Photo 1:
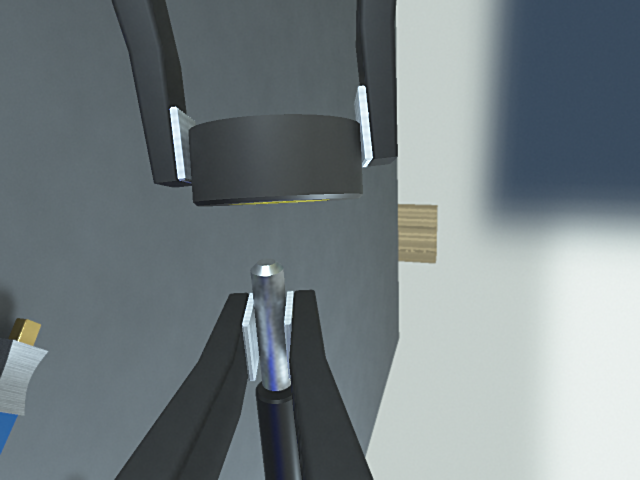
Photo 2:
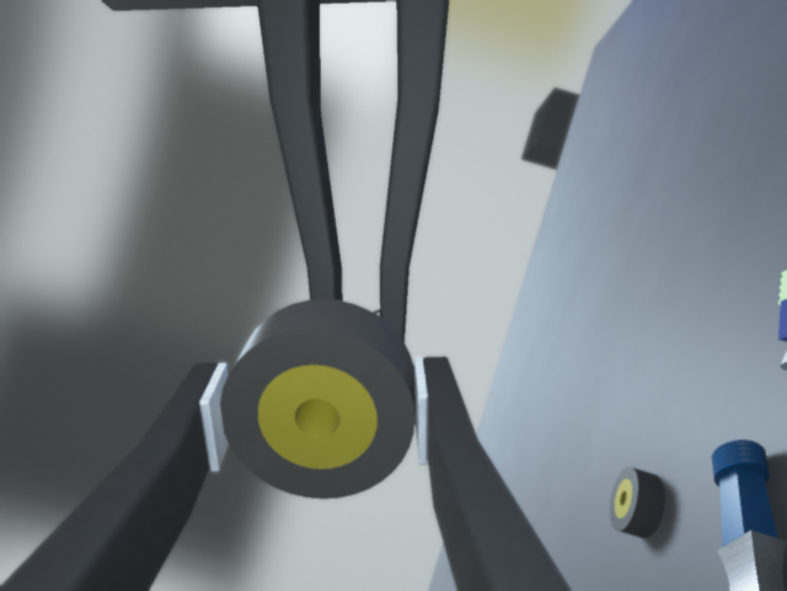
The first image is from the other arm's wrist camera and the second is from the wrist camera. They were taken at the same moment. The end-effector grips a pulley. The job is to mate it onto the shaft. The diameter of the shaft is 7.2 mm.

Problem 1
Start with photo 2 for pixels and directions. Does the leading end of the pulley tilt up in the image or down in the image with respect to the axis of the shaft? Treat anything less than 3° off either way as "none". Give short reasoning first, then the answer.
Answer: Leading end at [328, 378]
10 mm back along its center line: [321, 404]
If it were straight, that would be at [320, 388]
The difference has a component of 16.8 px down in the image
At about 5.35 px/mm, that's 16.8 / 5.35 = 3.1 mm
Its rear end leans asin(3.1 / 10) = 18° that way, so its leading end points up in the image
=> Up
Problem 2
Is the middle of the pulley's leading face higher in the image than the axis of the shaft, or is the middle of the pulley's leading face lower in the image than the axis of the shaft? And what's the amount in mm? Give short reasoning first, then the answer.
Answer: Leading end at [328, 378], shaft at [353, 362]
Gap along the axis ≈ 12.8 mm
Pushed straight on, it lands at [337, 368]
Its miss has a component of 6.4 px down in the image
Scale that way ≈ 4.52 px/mm
Offset = 6.4 / 4.52 = 1.4 mm
=> Lower, 1.4 mm
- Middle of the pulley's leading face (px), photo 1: [279, 202]
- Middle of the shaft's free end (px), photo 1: [266, 262]
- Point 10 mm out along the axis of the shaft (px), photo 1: [262, 218]
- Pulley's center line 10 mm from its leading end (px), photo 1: [276, 154]
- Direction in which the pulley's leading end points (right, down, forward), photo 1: [0.05, 1.00, 0.06]
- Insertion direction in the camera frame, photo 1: [0.05, 0.93, 0.37]
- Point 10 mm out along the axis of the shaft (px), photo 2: [348, 369]
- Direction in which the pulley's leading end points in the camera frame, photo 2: [0.04, -0.36, 0.93]
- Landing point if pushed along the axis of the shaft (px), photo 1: [283, 258]
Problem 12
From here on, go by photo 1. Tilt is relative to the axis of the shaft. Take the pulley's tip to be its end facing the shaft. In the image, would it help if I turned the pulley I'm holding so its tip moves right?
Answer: Yes
